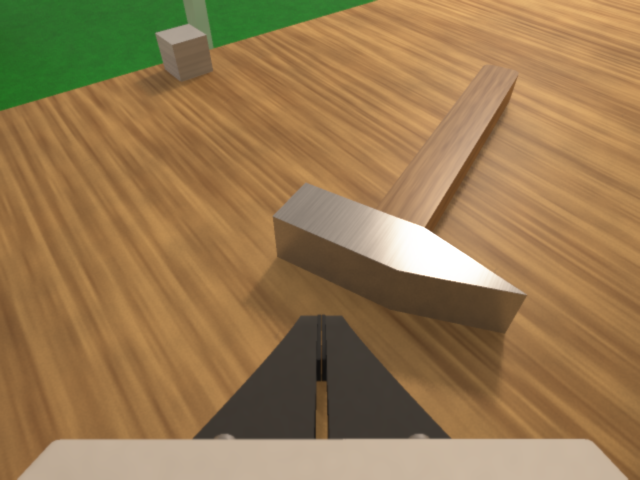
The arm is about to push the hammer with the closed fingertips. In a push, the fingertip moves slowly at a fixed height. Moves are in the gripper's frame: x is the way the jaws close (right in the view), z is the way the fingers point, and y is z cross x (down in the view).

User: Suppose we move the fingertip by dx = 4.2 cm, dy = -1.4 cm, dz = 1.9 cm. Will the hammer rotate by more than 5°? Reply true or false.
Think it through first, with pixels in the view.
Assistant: The push goes from (321, 323) to (421, 275).
In the view, it goes mostly right.
The center of mass is at (382, 239).
The push's line passes below the center of mass.
Pushing right, below the center of mass, turns it counterclockwise.
Answer: true
